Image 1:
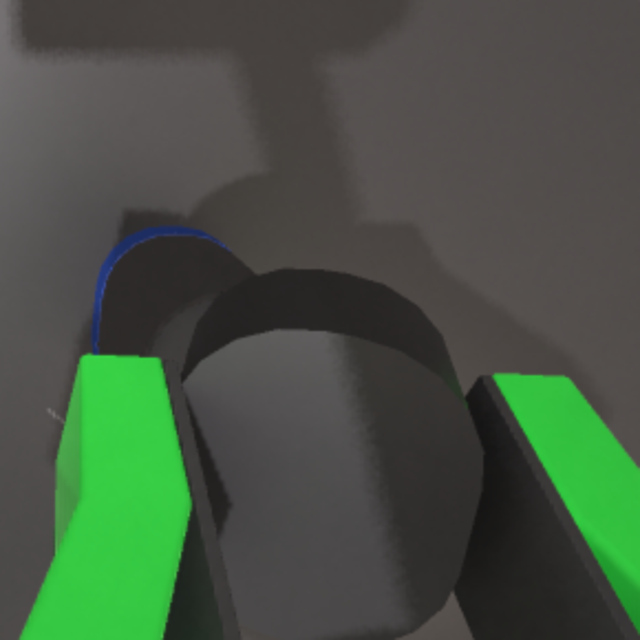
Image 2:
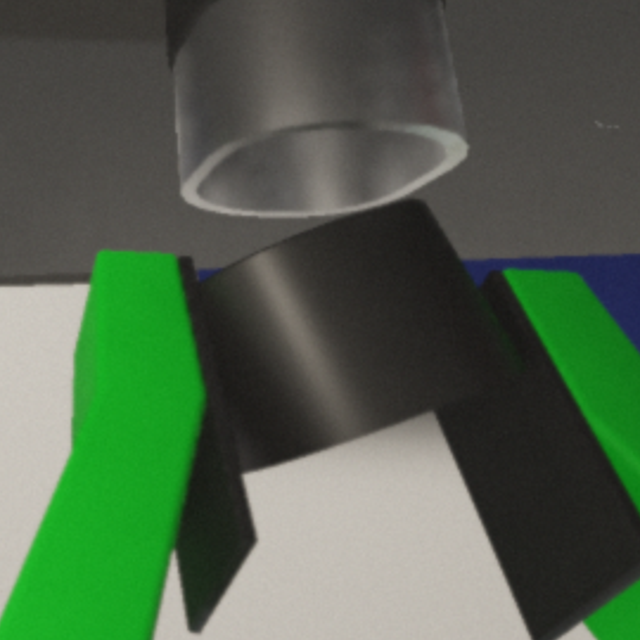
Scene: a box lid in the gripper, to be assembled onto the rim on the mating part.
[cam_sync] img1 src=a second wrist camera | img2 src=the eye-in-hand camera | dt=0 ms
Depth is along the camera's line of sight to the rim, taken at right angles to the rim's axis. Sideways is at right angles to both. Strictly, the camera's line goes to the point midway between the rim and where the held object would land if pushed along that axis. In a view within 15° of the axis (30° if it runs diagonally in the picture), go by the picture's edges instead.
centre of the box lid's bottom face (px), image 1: (307, 410)
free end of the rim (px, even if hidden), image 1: (268, 454)
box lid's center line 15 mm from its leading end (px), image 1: (307, 470)
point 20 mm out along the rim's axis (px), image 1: (327, 536)
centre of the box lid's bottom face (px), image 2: (280, 267)
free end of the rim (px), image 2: (312, 176)
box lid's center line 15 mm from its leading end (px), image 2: (340, 381)
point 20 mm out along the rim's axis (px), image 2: (332, 347)
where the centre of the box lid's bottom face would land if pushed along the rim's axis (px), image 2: (274, 202)
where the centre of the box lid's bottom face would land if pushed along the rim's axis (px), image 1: (282, 383)
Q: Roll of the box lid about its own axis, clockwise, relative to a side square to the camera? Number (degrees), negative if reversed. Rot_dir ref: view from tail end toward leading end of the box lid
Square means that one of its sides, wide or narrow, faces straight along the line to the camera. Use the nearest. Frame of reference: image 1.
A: 9
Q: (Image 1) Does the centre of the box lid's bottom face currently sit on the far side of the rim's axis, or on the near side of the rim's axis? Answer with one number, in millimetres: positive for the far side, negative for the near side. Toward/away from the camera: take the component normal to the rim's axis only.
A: -8
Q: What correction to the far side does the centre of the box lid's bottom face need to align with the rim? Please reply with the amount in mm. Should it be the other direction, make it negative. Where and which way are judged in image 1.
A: 8
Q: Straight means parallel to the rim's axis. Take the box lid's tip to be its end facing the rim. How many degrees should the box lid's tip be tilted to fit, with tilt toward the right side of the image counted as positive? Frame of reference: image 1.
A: -18°
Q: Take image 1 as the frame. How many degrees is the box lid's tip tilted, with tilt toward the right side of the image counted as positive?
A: 18°
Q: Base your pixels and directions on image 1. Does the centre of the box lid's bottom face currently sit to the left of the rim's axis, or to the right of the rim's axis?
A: right
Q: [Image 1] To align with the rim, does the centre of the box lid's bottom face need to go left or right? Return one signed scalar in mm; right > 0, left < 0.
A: -8
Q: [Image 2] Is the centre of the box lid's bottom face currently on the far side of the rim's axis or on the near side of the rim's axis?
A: far side
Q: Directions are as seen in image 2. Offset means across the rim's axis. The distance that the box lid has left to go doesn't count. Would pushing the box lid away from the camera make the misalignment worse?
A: Yes
